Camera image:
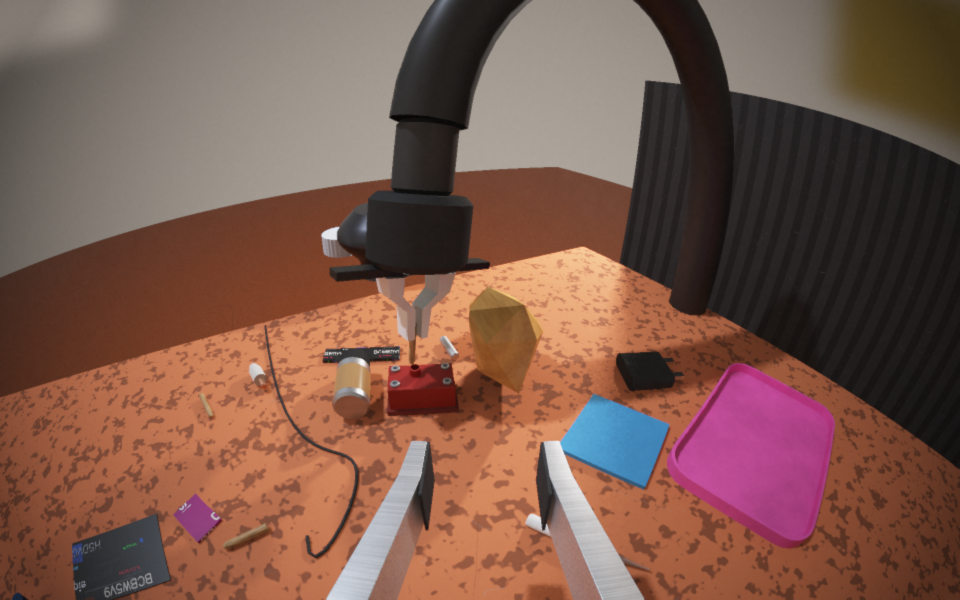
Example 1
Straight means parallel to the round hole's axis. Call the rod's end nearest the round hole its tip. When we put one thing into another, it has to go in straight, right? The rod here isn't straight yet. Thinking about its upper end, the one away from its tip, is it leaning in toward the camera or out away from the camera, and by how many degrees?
Out away from the camera, 11 degrees.
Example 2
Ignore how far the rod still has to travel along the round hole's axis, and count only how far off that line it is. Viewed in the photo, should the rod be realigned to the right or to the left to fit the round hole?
Right
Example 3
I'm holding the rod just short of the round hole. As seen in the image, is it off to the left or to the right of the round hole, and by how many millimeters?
To the left, 2.2 mm
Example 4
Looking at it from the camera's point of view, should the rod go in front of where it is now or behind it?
front
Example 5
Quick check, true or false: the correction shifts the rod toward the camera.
True
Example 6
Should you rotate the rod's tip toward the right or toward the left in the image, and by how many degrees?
Toward the right, 6°
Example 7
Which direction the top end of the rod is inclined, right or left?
It is inclined to the right.
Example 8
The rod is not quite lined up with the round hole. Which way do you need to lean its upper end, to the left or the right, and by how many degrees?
To the left, 6°
